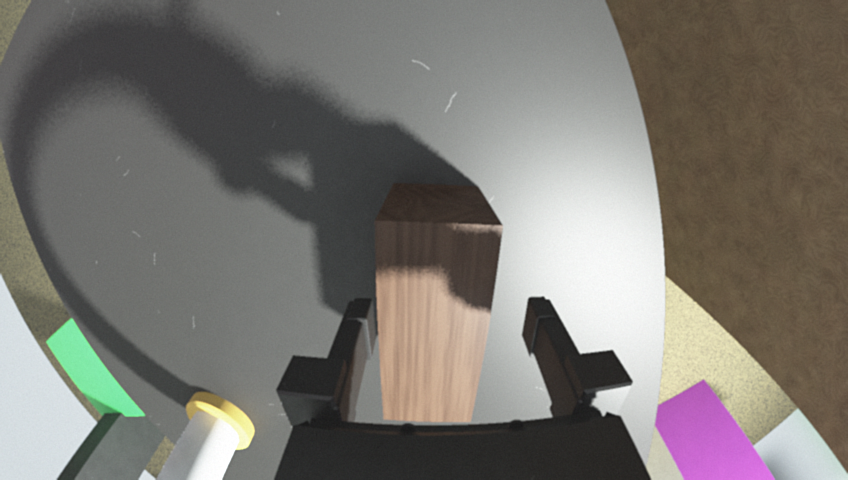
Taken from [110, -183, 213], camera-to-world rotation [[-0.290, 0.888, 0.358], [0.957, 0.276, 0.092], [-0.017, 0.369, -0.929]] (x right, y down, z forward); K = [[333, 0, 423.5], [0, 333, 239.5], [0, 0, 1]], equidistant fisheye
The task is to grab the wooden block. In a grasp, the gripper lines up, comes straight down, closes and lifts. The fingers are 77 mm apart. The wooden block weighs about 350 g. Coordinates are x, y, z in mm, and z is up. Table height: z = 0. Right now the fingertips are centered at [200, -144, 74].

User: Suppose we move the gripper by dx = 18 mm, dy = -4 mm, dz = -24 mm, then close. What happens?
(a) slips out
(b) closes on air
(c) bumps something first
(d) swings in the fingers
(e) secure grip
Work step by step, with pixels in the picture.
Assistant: Open fingertips: [368, 317] and [497, 316]
Their height above the table: 50 mm
Way in: clear.
The fingers overlap it by 28 mm from their tips.
Width at the pads: 55 mm
Once gripped, the pads press on it head-on.
Weight: about 350 g
Center of mass: [432, 304], 2 mm horizontally from the middle of where it's gripped
The pads can hold that.
Answer: e
